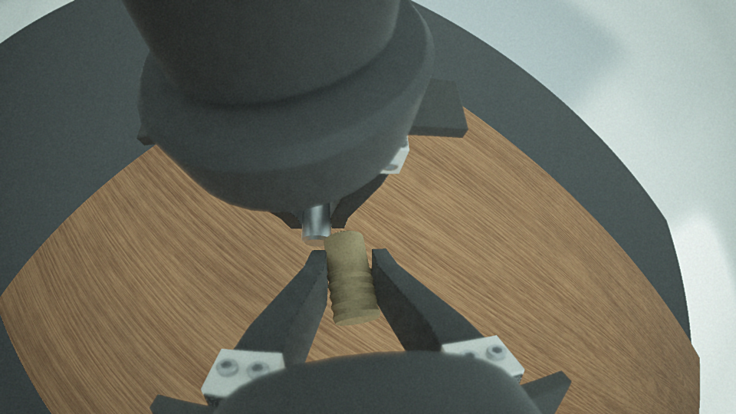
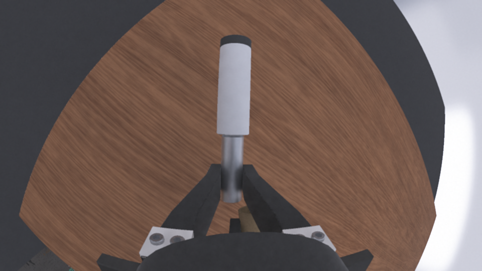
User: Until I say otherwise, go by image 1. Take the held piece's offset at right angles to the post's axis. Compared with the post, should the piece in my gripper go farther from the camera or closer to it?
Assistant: It should go farther from the camera.
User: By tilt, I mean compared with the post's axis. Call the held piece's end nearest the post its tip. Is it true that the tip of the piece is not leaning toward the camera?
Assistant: Yes
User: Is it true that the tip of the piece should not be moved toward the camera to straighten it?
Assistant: No
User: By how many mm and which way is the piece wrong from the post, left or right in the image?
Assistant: 15.9 mm right
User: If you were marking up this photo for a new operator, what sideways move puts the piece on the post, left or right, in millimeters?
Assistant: Left, 15.9 mm
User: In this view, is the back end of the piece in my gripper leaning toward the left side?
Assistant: No
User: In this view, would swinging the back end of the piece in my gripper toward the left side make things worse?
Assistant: No
